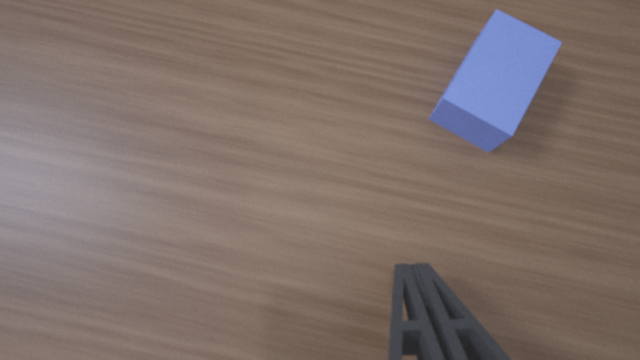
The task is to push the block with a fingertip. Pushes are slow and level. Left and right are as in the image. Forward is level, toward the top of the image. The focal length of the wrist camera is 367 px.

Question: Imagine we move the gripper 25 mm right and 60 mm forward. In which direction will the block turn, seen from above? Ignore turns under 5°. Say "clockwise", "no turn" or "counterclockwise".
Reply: clockwise

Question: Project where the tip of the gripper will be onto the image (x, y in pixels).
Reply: (473, 87)

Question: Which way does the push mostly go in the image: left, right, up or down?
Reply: up
